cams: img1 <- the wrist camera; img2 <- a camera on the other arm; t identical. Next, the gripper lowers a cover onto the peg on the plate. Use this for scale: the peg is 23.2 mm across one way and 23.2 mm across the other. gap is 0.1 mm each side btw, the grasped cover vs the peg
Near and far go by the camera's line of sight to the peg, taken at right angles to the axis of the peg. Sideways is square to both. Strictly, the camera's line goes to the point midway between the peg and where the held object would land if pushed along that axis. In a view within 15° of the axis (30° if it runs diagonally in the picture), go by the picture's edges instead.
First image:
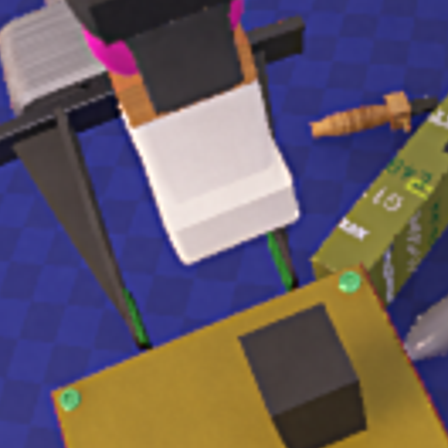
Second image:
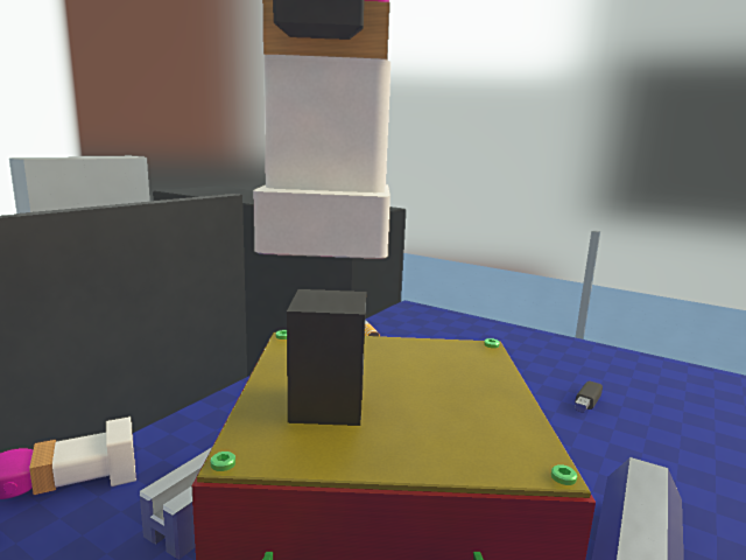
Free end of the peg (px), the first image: (296, 357)
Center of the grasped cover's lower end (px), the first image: (223, 195)
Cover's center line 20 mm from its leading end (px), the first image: (205, 142)
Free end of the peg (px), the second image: (329, 300)
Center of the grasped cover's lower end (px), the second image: (326, 243)
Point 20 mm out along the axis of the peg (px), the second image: (330, 238)
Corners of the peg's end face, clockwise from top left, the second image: (298, 289), (366, 291), (364, 314), (286, 311)
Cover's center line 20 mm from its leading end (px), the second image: (327, 158)
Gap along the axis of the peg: 26 mm
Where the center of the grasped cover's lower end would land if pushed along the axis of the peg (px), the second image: (324, 342)
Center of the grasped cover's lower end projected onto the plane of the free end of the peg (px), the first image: (243, 252)

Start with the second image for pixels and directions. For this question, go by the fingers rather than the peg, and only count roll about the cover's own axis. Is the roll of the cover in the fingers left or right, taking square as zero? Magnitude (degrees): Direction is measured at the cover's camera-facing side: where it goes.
0 degrees

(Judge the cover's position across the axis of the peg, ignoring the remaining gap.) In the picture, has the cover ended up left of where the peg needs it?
Yes

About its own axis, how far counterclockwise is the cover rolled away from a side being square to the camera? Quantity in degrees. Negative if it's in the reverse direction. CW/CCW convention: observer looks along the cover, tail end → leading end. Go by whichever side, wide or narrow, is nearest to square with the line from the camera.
-5

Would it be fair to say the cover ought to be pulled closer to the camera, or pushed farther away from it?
pushed

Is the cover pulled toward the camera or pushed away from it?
pulled

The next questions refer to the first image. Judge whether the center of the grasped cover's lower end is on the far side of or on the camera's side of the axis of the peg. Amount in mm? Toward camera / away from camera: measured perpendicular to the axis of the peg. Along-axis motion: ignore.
34 mm to the far side

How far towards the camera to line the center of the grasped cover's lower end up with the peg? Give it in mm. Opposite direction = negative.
+34
